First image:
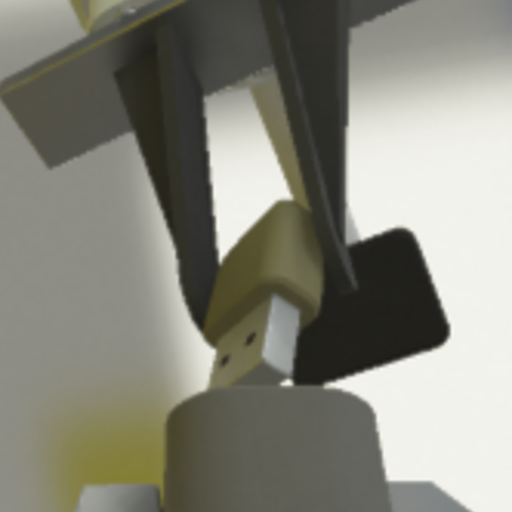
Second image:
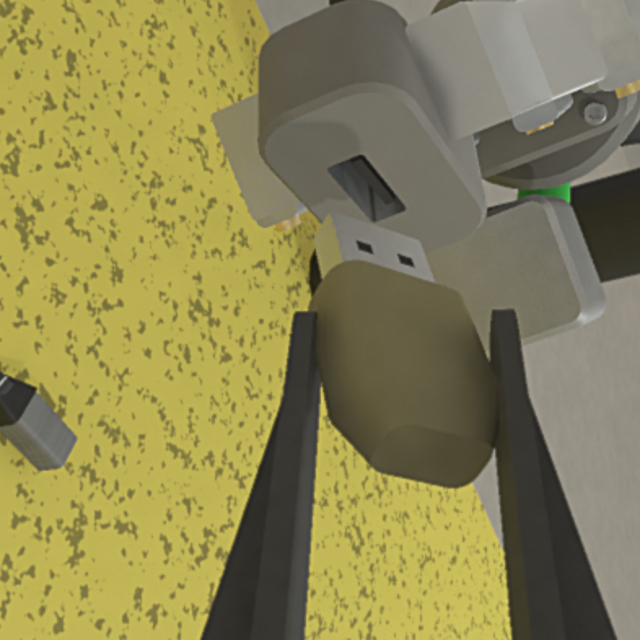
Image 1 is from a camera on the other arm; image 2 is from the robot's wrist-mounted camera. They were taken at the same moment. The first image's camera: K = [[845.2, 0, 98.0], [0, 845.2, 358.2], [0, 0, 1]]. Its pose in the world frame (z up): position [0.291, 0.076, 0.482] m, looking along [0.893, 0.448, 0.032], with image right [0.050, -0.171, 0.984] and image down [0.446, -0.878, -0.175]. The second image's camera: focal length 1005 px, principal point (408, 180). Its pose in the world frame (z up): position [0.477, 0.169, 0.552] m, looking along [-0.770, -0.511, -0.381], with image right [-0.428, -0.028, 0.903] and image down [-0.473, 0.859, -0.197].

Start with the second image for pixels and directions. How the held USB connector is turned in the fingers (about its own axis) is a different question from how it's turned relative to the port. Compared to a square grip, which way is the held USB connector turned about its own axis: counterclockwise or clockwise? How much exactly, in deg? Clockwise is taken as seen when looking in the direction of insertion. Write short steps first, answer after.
Across its tip, its midline runs from (321, 224) to (411, 254)
Square in the fingers, that would run from (315, 246) to (417, 232)
So it's rolled about 30° clockwise
=> clockwise, 30°
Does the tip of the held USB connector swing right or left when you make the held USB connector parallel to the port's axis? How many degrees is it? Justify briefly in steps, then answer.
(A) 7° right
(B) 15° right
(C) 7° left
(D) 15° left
Tip at (367, 239)
30 mm back along its center line: (424, 430)
If it were straight, that would be at (388, 485)
The difference has a component of 39.8 px right
At about 10.67 px/mm, that's 39.8 / 10.67 = 3.7 mm
Its rear end leans asin(3.7 / 30) = 7° that way, so its tip points left
=> A
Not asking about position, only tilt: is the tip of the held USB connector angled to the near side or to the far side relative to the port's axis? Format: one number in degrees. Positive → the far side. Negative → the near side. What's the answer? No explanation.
15
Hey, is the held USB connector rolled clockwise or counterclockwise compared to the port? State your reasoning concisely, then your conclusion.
Across its tip, its midline runs from (321, 224) to (411, 254)
Matched to the port, that would run from (341, 204) to (391, 272)
So it's rolled about 32° counterclockwise
=> counterclockwise
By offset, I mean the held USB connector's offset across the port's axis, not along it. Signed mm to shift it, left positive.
-0.6 mm
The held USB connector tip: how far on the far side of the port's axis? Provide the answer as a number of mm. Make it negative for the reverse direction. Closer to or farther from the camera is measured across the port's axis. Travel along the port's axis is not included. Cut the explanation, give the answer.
-4.7
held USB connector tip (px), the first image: (245, 391)
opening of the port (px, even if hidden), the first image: (244, 461)
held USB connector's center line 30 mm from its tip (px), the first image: (274, 241)
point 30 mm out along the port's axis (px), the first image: (228, 252)
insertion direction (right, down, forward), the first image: [-0.03, 0.84, -0.54]
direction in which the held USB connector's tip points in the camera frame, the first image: [-0.25, 0.71, -0.66]
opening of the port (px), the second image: (367, 189)
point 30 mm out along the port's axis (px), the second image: (387, 400)
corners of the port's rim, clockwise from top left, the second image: (325, 168), (362, 153), (408, 209), (372, 223)
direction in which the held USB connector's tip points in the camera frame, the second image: [-0.21, -0.53, 0.82]
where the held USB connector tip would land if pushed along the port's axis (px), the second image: (360, 165)
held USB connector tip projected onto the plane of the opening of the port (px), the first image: (252, 478)
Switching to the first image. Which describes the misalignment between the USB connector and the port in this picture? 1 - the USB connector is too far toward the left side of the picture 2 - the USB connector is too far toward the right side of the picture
2
